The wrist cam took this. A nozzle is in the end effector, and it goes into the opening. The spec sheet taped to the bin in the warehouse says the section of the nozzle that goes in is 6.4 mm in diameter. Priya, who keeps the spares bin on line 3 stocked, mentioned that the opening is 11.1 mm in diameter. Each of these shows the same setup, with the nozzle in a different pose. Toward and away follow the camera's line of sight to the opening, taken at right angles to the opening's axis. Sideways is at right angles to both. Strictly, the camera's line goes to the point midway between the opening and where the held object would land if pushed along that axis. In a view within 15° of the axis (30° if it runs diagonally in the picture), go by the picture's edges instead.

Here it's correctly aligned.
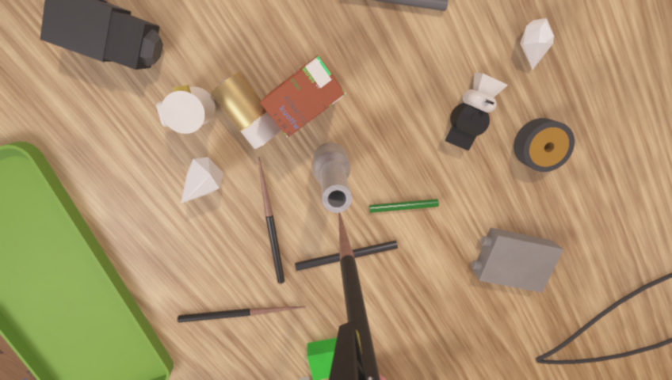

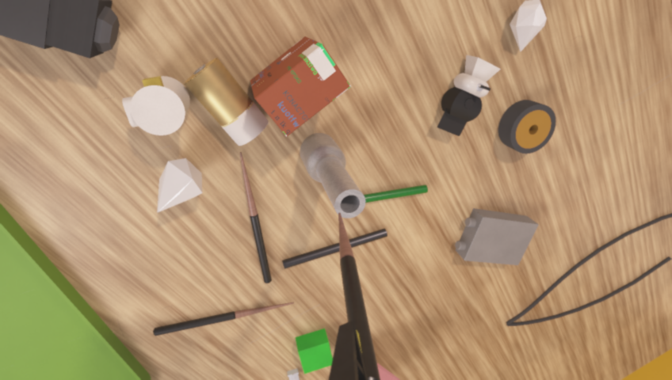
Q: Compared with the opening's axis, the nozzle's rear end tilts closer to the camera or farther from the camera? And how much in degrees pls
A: 9.6° closer
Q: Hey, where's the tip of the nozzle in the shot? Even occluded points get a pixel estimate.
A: (339, 213)
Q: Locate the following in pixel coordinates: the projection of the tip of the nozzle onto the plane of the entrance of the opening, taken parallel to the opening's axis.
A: (338, 210)

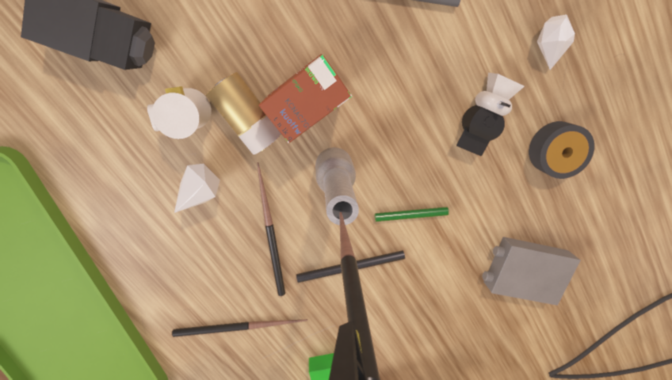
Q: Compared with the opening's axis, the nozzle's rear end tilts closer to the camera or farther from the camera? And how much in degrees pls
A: 0.1° farther
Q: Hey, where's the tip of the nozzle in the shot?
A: (340, 213)
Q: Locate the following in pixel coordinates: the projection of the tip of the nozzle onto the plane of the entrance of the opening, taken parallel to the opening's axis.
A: (340, 211)

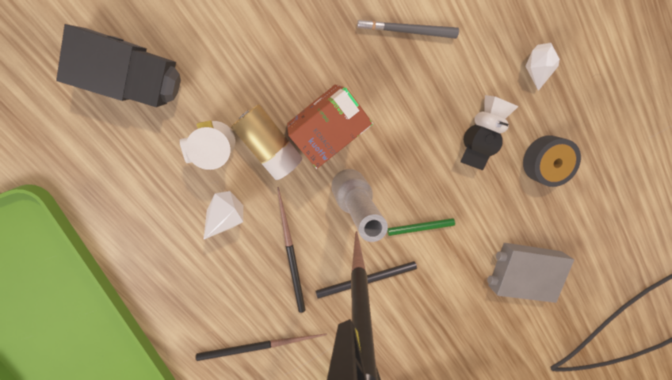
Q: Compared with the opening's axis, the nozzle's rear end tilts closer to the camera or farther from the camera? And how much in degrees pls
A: 7.6° closer
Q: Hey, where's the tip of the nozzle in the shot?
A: (356, 232)
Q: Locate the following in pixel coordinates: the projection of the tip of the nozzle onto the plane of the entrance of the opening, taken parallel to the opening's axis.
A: (351, 221)

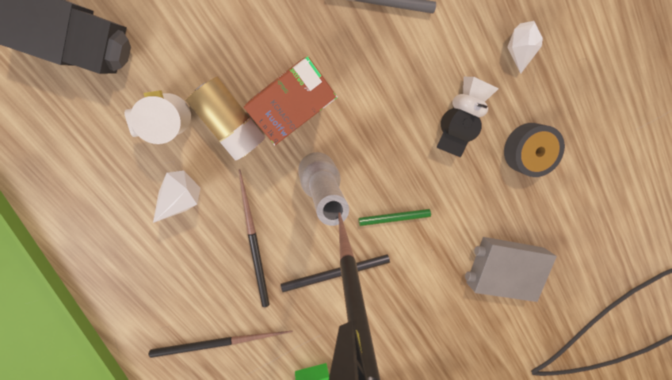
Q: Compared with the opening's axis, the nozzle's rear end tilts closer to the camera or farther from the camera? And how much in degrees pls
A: 0.6° farther
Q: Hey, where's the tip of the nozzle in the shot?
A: (339, 213)
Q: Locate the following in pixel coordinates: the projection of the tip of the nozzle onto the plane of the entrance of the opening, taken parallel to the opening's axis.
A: (339, 213)

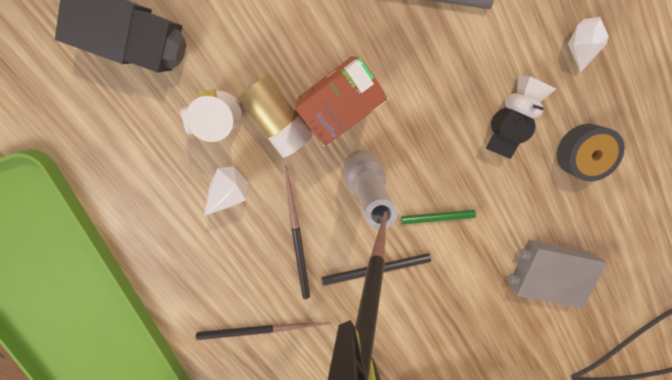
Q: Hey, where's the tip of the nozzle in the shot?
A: (385, 212)
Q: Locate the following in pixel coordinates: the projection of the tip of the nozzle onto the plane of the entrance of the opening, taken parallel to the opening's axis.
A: (384, 210)

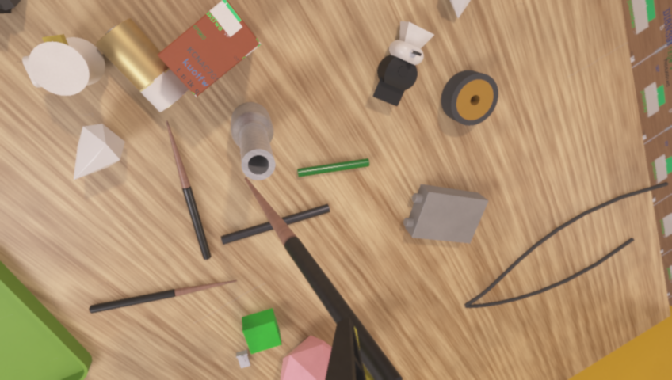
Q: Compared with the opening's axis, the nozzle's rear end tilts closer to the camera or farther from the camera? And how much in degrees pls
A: 10.4° farther
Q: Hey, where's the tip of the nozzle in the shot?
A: (245, 178)
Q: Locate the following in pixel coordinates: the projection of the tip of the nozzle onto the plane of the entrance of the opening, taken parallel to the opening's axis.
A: (244, 162)

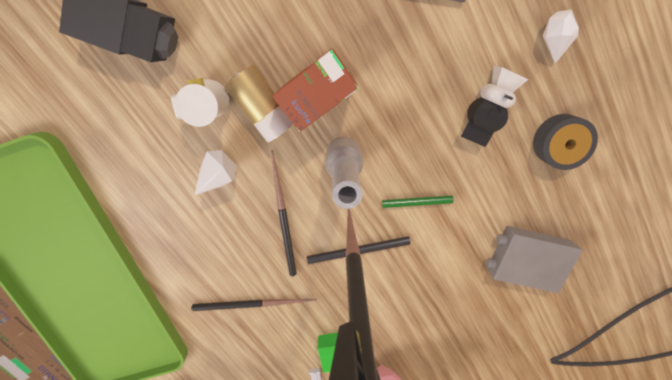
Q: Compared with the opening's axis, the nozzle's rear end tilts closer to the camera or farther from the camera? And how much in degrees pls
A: 0.0°
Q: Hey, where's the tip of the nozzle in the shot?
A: (348, 209)
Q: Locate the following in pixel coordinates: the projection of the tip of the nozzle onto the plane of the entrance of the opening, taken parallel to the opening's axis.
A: (347, 194)
